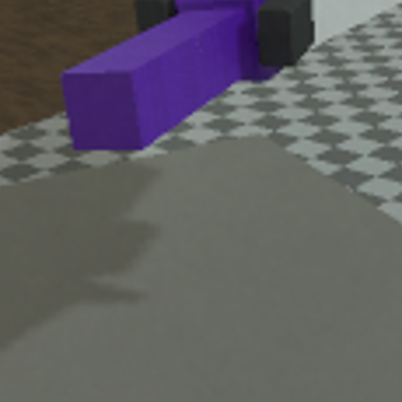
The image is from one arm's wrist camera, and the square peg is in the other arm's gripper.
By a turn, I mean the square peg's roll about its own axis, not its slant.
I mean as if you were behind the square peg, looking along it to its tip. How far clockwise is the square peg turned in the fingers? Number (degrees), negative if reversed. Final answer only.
7

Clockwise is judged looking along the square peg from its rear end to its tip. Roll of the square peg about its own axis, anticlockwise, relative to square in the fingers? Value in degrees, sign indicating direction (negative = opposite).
-7

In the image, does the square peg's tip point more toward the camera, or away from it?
Toward
